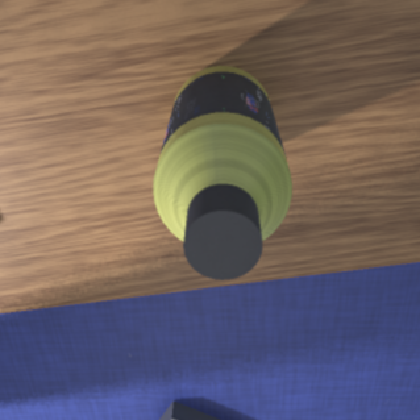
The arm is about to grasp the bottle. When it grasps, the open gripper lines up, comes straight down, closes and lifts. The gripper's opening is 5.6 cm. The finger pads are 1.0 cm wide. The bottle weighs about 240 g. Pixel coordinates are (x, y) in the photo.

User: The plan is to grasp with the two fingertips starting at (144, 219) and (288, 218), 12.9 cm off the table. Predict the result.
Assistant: It's held firmly, and lifts cleanly.
